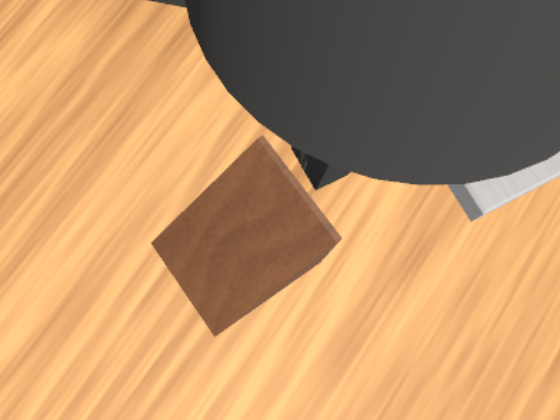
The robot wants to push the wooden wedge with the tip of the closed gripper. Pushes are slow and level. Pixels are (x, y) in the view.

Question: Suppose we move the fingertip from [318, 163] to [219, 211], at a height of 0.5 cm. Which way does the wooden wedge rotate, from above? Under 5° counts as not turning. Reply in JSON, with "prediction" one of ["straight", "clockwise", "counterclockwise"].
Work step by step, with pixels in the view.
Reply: In the view, it goes mostly left.
The center of mass is at [252, 234]. Projected to the push's height, it's at [251, 240].
The push's line passes above the center of mass.
Pushing left, above the center of mass, turns it counterclockwise.
Answer: {"prediction": "counterclockwise"}
